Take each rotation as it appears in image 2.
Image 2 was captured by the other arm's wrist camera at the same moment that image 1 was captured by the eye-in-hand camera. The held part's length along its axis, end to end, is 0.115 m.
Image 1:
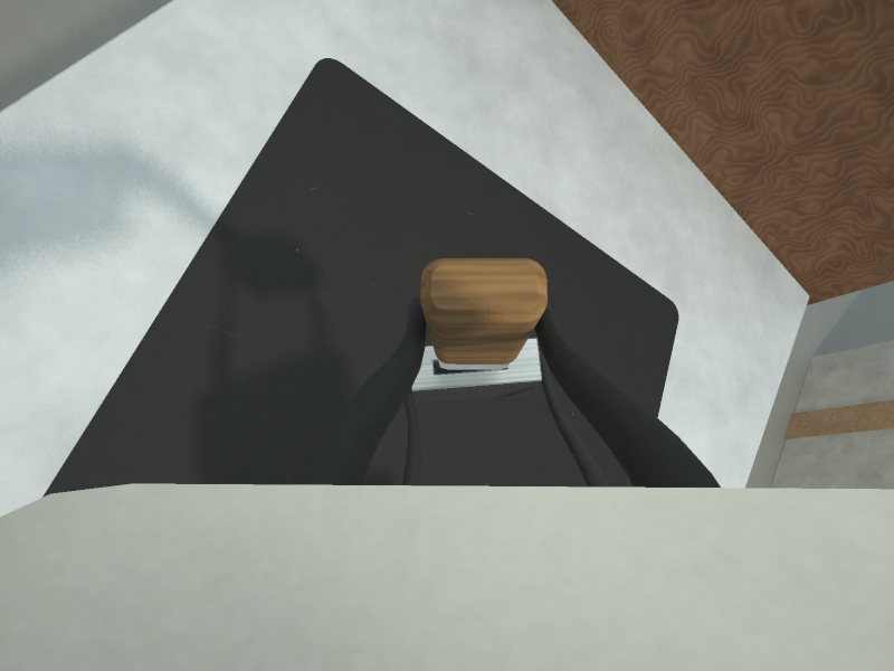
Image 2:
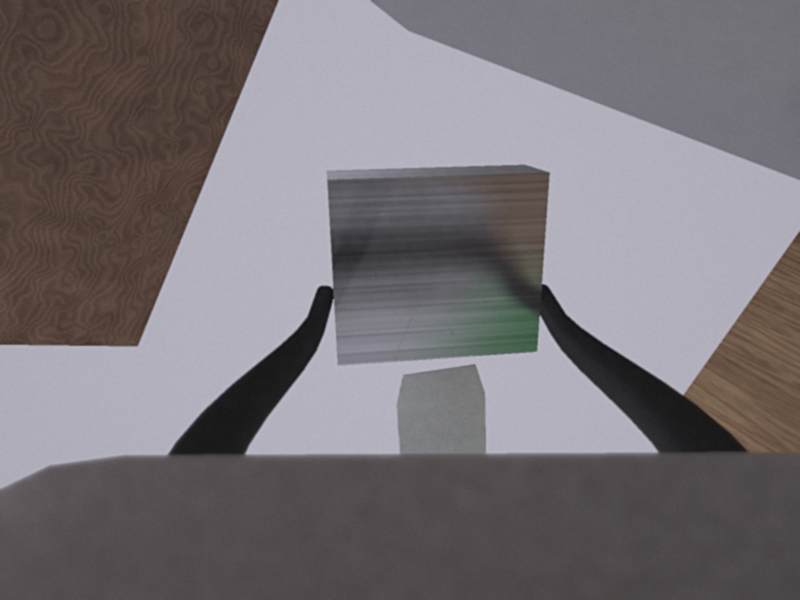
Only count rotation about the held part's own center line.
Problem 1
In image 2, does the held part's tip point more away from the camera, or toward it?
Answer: Toward

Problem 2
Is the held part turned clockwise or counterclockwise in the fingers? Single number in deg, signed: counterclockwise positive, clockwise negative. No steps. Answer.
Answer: 0
